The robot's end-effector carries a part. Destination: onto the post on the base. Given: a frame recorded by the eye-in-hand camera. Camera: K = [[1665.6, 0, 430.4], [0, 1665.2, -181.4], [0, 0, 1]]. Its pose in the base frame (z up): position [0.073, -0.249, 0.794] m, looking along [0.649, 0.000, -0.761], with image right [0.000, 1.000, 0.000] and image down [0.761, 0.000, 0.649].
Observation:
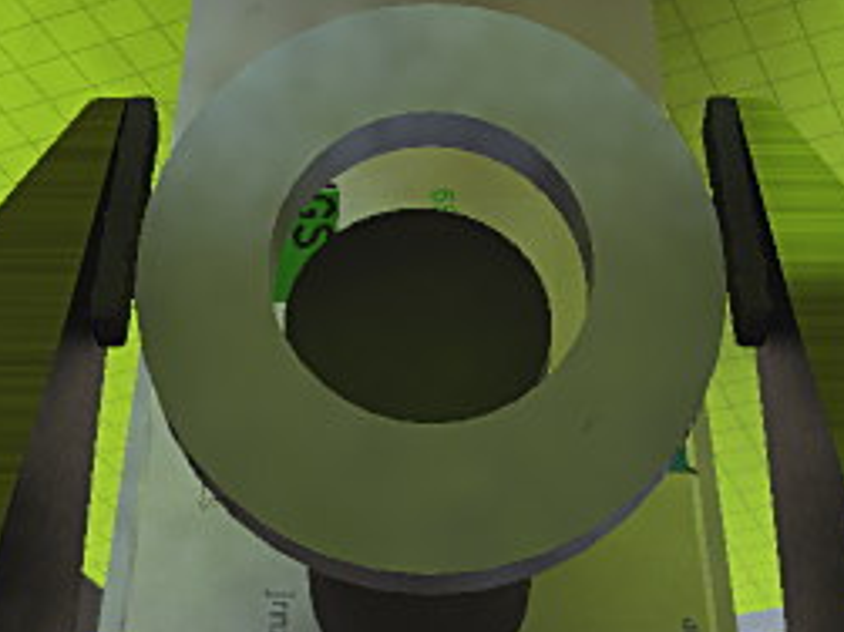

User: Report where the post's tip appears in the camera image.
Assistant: x=417, y=318
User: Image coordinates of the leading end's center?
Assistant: x=430, y=289
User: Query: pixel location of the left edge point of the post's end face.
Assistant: x=283, y=319
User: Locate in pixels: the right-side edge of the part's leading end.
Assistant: x=713, y=288
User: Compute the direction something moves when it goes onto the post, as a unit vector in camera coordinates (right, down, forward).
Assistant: [0.00, 0.76, 0.65]
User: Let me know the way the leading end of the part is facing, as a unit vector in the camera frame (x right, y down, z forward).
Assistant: [-0.01, 0.60, 0.80]
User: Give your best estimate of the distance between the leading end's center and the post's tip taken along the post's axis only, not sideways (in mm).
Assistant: 5
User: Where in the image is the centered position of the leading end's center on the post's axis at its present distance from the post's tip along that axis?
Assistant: x=417, y=283
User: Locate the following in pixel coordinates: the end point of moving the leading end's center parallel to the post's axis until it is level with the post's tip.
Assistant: x=430, y=325
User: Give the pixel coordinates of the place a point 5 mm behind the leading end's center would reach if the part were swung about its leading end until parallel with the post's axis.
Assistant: x=430, y=253
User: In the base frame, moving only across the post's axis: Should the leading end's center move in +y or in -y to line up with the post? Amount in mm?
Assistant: 1 mm -y
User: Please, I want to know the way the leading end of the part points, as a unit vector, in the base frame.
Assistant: [0.98, -0.01, -0.22]
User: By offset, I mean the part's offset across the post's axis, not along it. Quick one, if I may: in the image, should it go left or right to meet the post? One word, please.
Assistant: left
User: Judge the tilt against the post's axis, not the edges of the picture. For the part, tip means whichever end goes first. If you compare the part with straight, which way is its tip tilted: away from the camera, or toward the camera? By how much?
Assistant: Away from the camera, 13 degrees
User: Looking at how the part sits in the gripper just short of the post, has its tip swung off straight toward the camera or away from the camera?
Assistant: Its tip has swung 13° away from the camera.
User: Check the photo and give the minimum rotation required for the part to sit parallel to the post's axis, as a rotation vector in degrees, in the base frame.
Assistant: [0, -13, 0]
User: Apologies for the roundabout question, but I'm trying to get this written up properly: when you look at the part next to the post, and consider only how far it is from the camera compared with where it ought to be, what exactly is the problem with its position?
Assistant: It's too close to the camera
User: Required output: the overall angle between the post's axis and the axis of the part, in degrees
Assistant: 13
